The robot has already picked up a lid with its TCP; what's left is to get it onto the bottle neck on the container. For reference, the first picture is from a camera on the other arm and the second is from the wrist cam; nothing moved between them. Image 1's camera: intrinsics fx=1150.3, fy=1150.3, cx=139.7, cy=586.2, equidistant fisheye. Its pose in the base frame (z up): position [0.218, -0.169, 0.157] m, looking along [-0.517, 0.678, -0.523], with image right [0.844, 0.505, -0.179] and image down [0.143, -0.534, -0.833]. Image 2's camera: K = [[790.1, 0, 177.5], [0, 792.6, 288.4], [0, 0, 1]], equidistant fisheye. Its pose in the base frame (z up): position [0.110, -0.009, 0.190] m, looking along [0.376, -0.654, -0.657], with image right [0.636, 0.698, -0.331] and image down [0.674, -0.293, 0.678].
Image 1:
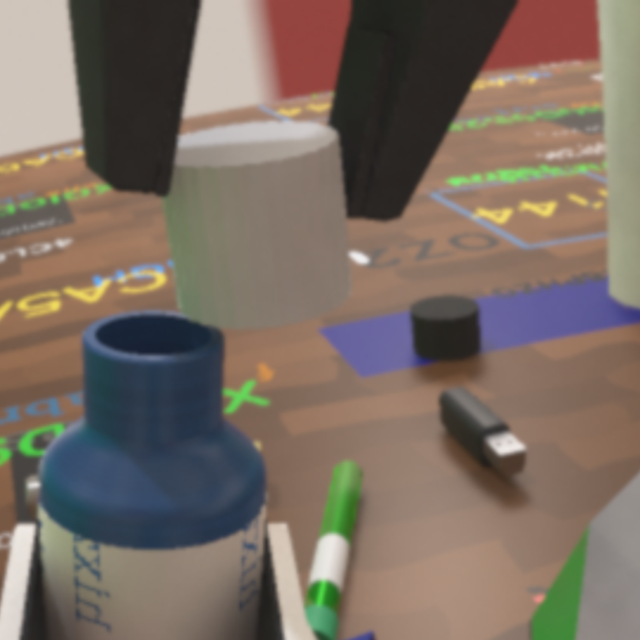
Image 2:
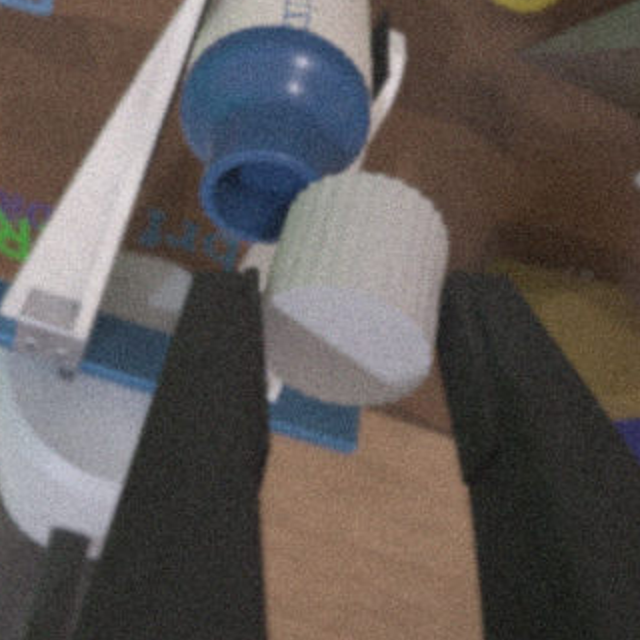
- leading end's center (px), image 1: (265, 294)
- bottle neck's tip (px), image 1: (153, 334)
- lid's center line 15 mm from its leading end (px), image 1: (250, 172)
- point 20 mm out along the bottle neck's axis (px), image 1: (154, 165)
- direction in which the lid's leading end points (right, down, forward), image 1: [0.15, 0.81, 0.56]
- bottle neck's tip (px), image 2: (263, 201)
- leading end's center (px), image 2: (366, 236)
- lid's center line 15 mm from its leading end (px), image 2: (345, 325)
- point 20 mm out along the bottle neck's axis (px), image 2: (245, 324)
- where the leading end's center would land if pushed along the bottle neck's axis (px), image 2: (367, 216)
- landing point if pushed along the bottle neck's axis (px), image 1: (263, 324)

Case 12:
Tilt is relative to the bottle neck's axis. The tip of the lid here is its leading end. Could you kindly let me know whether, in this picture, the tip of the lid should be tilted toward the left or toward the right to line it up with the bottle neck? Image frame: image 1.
The tip should be tilted toward the left.

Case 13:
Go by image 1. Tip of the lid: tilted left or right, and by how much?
Right by 9°

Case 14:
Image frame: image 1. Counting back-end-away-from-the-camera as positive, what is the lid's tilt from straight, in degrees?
-2 degrees

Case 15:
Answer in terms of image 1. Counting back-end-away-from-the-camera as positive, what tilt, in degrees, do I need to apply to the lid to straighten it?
2 degrees

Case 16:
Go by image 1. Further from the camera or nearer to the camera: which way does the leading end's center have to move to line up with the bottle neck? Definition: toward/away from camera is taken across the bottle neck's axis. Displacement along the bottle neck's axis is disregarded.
nearer

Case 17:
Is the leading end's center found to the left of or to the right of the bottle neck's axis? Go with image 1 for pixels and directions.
right

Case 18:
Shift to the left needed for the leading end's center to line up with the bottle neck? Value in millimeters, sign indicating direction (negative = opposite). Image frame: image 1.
+13
